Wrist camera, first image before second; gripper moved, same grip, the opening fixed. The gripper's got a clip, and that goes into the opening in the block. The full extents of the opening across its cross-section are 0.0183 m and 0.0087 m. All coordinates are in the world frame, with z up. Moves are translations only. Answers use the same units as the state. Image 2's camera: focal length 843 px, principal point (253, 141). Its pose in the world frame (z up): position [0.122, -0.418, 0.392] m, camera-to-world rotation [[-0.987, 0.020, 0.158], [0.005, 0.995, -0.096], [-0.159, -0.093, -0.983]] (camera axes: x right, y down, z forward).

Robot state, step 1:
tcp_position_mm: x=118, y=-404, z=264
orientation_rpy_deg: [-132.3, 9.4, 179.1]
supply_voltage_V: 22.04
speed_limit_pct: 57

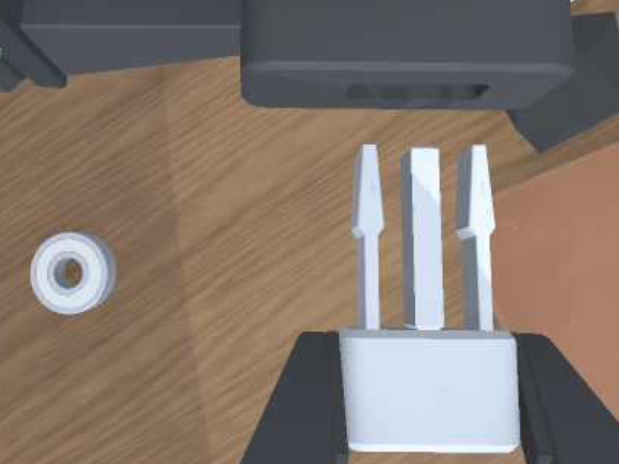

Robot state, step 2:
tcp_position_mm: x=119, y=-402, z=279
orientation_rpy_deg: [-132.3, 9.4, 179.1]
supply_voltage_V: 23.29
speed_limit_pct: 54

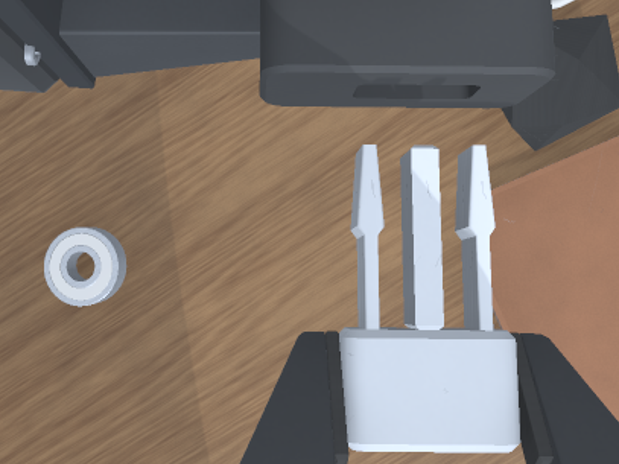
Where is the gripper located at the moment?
x=119, y=-402, z=279
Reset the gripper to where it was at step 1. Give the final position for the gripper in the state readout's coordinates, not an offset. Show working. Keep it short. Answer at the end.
Now at x=119, y=-402, z=279
Move by x=-1, y=-2, z=-15
x: 119 - 1 = 118
y: -402 - 2 = -404
z: 279 - 15 = 264
=> x=118, y=-404, z=264
